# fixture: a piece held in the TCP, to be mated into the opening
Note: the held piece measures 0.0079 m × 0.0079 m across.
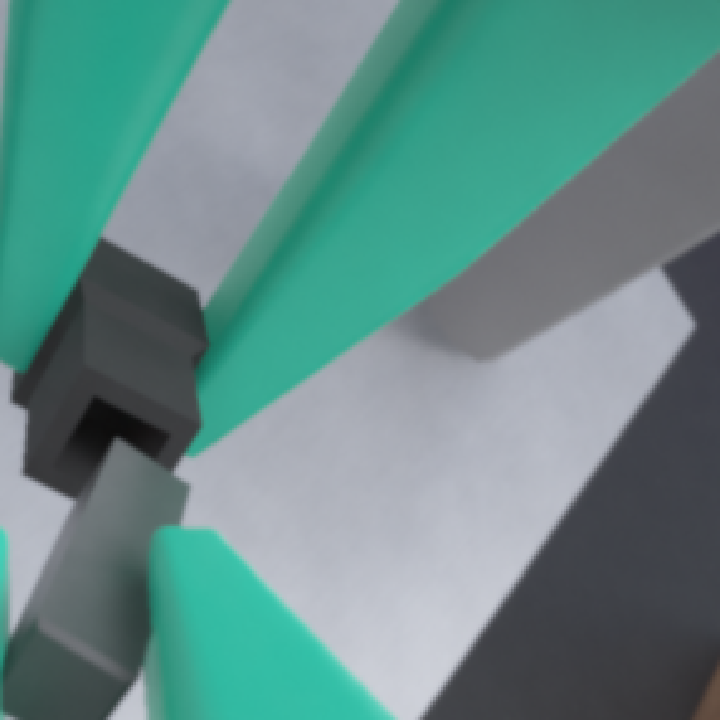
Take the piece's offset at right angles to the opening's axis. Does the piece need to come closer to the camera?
Yes.

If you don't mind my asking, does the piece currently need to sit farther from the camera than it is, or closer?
closer

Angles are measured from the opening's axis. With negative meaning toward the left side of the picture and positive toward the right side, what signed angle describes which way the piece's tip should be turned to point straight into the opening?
-9°

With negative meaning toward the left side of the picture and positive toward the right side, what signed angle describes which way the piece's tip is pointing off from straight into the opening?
+9°

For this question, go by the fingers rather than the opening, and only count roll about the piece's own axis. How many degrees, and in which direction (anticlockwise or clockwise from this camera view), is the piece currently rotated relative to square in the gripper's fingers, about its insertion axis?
30°, clockwise

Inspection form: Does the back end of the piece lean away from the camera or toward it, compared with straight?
The back end leans 7° toward the camera.

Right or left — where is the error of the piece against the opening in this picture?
Right

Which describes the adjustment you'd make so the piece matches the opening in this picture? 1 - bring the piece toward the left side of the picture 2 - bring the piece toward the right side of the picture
1
